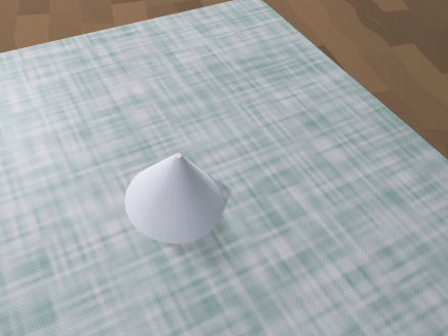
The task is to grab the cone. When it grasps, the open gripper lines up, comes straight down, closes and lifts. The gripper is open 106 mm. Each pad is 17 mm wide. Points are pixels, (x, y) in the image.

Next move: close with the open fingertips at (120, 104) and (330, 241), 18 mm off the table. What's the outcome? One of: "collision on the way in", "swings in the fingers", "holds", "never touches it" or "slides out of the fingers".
slides out of the fingers
